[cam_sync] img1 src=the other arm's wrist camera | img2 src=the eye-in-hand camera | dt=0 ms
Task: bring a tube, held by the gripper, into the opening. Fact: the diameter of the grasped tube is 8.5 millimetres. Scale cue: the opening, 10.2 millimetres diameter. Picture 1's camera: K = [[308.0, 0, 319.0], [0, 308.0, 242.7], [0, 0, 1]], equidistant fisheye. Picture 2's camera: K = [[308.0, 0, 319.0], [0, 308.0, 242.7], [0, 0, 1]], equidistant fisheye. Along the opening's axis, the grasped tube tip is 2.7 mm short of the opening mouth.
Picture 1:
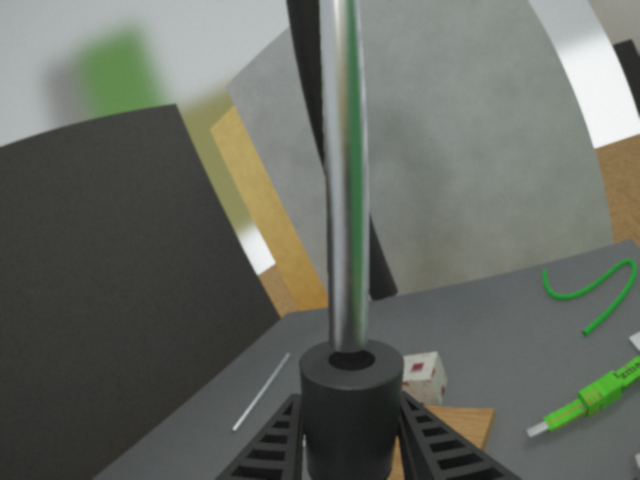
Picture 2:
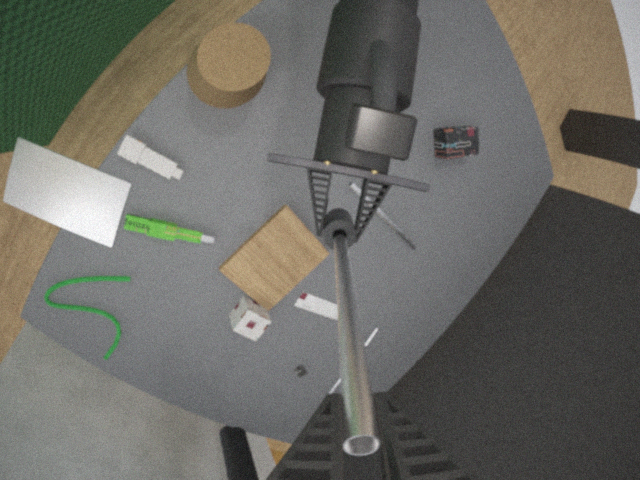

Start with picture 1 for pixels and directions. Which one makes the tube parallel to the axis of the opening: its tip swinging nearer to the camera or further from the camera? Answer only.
nearer

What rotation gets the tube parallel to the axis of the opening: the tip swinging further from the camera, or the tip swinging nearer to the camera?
nearer

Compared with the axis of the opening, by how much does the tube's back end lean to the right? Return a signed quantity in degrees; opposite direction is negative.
0.5

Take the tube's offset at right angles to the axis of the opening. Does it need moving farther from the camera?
No.

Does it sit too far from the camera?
Yes.
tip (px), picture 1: [347, 343]
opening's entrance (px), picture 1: [351, 358]
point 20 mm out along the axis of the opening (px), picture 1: [351, 268]
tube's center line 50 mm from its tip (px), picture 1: [344, 104]
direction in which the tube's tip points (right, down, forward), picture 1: [0.03, 0.98, 0.17]
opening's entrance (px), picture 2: [339, 235]
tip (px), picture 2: [340, 240]
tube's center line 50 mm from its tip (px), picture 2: [343, 267]
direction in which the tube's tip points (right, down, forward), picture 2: [0.03, -0.29, 0.96]
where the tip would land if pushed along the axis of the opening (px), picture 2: [339, 239]
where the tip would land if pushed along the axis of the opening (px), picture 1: [347, 353]
